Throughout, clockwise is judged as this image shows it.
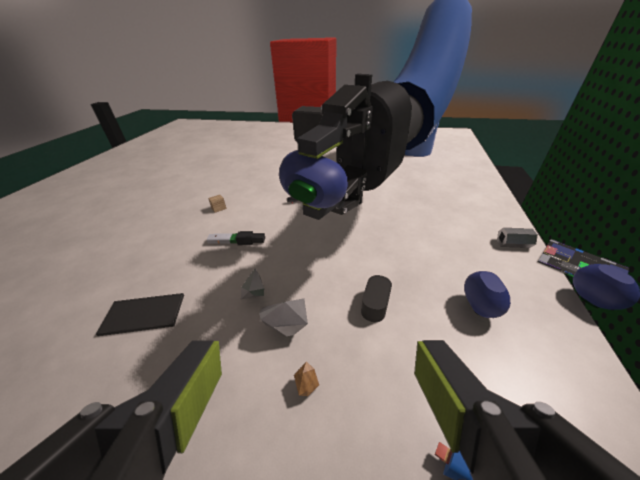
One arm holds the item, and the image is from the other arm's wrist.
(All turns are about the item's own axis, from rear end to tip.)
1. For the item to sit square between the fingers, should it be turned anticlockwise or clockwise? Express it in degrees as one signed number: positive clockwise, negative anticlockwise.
-19.8

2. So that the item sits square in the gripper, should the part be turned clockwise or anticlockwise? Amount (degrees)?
19.8 degrees anticlockwise
